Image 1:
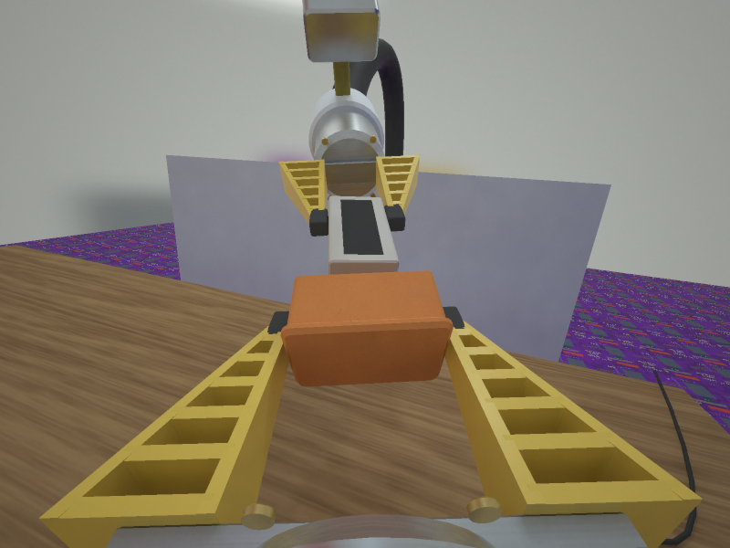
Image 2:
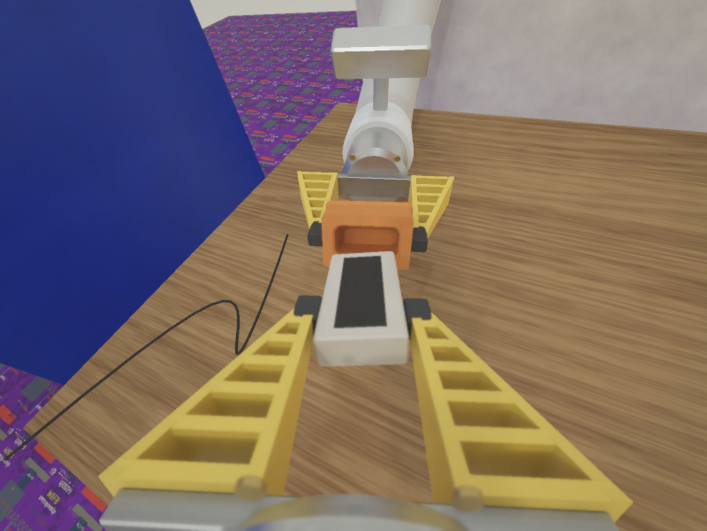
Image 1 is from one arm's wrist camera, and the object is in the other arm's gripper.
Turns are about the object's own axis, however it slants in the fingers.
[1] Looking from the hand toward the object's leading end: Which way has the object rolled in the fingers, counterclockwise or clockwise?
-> Counterclockwise
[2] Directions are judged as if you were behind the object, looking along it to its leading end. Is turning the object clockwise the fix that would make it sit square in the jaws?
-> Yes
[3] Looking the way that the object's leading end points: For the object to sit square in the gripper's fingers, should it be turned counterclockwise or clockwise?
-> Clockwise
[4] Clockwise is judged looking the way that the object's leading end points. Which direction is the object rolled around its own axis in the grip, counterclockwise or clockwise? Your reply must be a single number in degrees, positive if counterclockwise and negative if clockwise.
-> 5
